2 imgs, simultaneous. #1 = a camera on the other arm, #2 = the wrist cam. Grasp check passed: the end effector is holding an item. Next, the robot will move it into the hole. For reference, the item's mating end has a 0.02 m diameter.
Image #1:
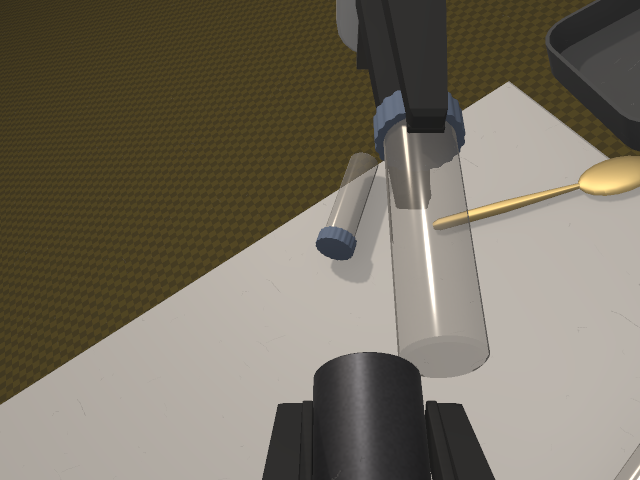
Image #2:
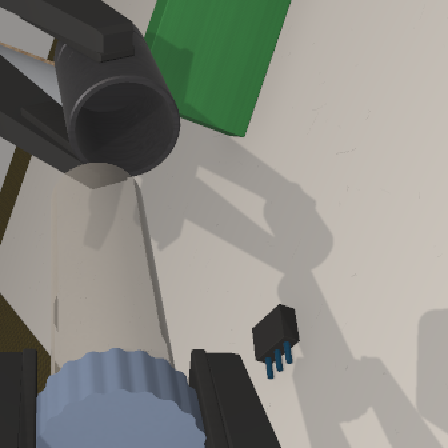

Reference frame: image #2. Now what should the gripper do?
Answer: Swing the item's rear end 4 degrees right, pivoting on its tip. Shift the item 9.9 mm right and 14.6 mm closer to the camera. Then slide it straight in.

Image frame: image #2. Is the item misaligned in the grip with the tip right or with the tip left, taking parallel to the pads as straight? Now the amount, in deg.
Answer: 0 degrees
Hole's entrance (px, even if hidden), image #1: [366, 378]
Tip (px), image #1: [444, 360]
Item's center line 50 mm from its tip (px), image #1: [424, 186]
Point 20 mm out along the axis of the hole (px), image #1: [363, 303]
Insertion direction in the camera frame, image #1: [0.00, 0.77, -0.64]
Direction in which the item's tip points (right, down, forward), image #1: [0.00, 0.81, -0.59]
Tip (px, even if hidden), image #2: [96, 201]
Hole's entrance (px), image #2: [124, 128]
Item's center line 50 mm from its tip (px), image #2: [110, 347]
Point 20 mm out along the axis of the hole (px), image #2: [138, 171]
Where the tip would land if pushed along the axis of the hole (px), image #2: [95, 198]
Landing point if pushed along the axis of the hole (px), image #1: [444, 365]
